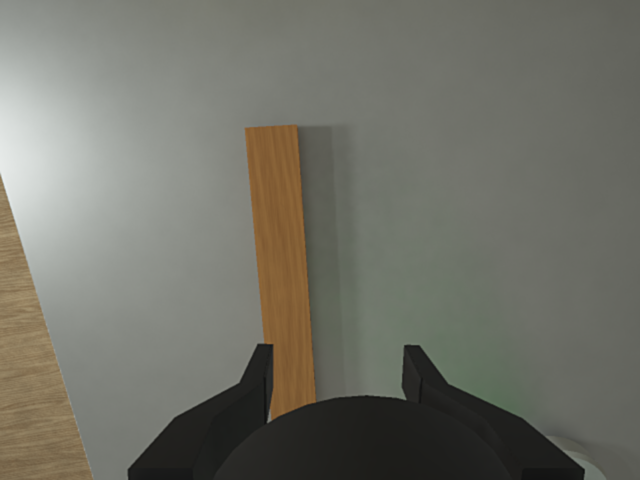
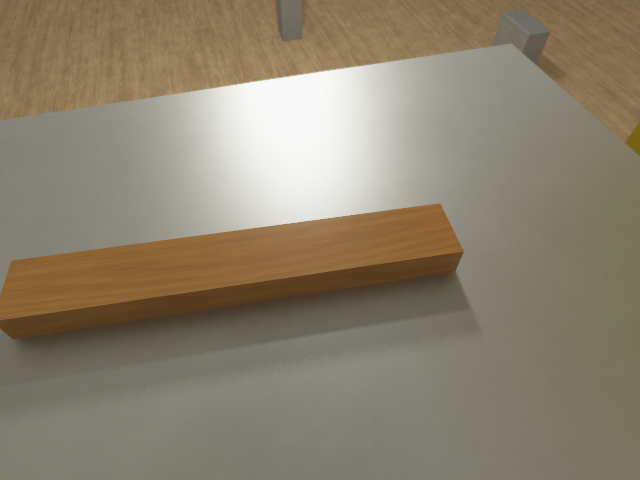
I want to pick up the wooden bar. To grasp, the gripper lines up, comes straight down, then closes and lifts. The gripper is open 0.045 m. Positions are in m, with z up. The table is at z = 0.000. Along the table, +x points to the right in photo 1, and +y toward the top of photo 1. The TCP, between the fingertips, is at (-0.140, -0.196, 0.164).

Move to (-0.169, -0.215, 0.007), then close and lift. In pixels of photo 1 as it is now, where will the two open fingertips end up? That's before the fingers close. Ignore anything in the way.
(253, 284) and (316, 285)

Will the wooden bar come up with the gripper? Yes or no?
Yes

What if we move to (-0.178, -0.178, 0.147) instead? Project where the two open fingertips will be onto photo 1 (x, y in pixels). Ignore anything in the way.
(173, 301) and (294, 302)

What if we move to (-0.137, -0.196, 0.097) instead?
(291, 301) and (381, 302)
